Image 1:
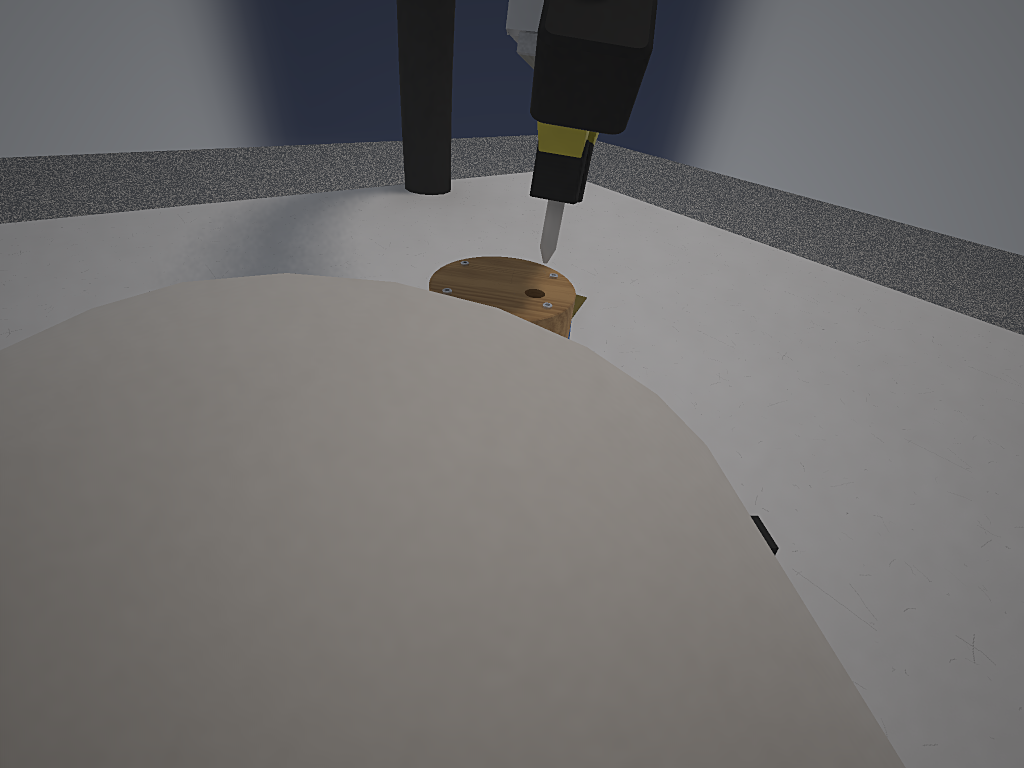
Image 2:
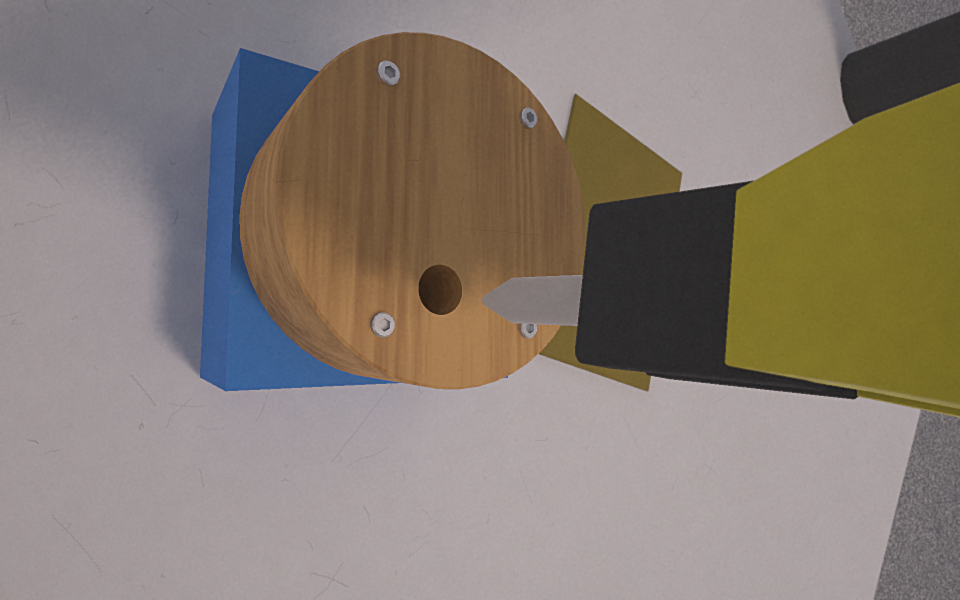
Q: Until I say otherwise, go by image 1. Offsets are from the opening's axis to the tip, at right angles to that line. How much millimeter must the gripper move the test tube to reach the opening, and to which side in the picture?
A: 3.2 mm to the left

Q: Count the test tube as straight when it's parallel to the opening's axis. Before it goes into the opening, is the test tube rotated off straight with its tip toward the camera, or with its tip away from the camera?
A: It's rotated with its tip toward the camera.

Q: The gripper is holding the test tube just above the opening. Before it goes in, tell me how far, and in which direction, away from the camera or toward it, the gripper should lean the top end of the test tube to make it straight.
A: 11 degrees, toward the camera

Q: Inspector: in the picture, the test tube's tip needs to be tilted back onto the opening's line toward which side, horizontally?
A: Right

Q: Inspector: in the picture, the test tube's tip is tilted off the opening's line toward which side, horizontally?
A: Left

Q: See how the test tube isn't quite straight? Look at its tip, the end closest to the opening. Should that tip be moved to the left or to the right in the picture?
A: Right
